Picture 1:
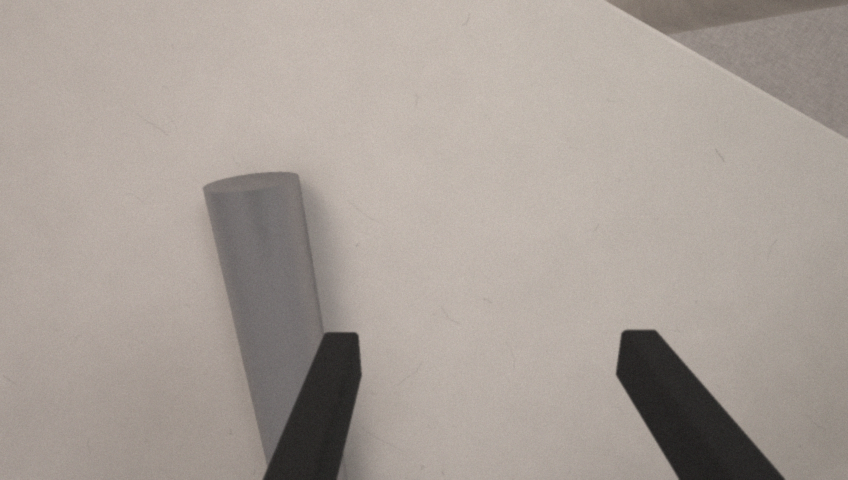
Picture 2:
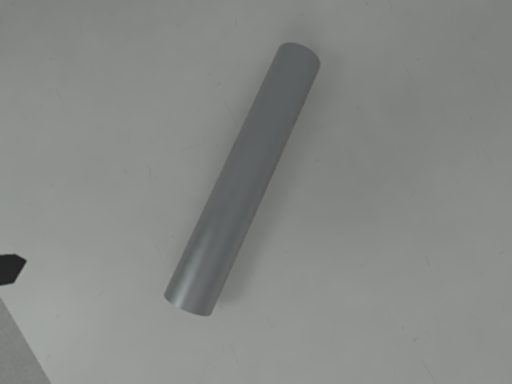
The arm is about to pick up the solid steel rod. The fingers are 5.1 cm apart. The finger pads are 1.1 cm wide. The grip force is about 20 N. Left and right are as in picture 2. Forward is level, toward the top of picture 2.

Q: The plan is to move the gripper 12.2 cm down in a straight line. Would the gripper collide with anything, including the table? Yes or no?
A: No
